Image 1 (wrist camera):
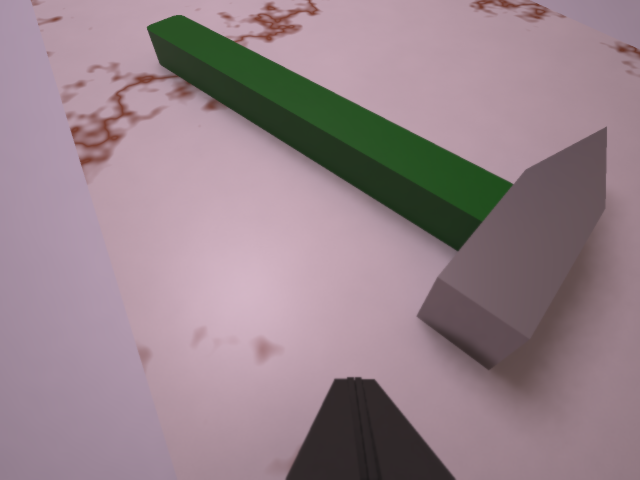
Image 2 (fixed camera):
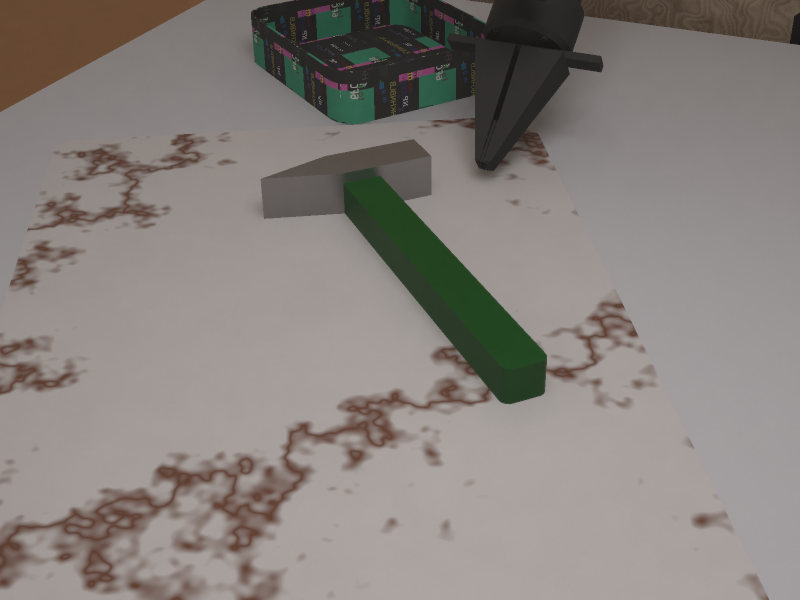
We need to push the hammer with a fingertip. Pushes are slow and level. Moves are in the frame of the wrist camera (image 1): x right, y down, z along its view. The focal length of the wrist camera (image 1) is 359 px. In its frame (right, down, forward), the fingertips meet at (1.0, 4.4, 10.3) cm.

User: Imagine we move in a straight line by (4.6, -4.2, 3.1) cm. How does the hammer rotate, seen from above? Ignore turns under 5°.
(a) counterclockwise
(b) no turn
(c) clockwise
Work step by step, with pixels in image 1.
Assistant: The push goes from (353, 394) to (469, 246).
In image 1, it goes mostly up.
The center of mass is at (487, 220).
The push's line passes through the center of mass.
Pushing up, through the center of mass, slides it with almost no turn.
Answer: b
